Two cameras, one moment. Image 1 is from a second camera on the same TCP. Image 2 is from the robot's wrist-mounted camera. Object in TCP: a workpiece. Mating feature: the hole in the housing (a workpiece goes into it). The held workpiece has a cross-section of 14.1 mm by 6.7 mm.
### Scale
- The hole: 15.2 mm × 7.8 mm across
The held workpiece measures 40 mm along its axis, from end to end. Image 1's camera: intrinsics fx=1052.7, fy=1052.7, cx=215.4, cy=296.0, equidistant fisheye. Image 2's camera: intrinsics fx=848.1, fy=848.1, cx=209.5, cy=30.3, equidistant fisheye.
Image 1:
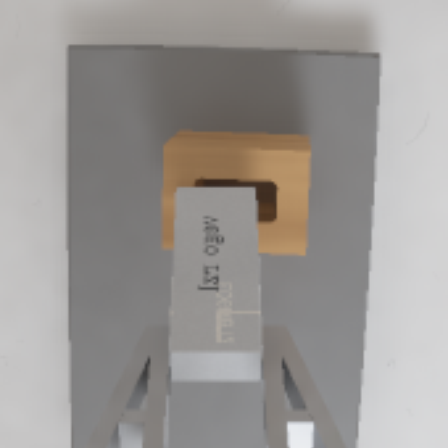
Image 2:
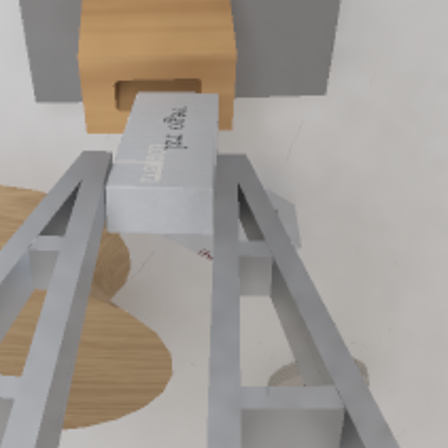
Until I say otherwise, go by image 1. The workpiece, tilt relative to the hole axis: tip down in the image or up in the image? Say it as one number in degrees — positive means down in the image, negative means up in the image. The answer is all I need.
-27.8

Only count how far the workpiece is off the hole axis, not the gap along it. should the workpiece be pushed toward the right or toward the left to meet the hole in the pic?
toward the right

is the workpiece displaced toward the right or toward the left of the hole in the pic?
toward the left

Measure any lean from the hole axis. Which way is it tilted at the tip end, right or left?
left

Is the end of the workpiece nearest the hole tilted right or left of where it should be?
left
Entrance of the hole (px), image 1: (235, 200)
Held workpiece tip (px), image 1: (215, 201)
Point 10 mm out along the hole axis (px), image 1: (231, 211)
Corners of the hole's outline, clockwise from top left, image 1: (193, 178), (277, 181), (276, 223), (193, 220)
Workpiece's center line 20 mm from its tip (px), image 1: (215, 276)
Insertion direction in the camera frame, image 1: [0.08, -0.27, 0.96]
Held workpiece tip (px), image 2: (177, 110)
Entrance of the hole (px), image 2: (158, 95)
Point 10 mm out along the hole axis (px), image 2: (159, 138)
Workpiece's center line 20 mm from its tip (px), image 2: (169, 153)
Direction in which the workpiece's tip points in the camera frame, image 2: [0.02, -0.23, 0.97]
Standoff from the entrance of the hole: 3.4 mm
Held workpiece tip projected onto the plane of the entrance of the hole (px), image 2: (176, 96)
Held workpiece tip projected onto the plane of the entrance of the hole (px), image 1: (217, 197)
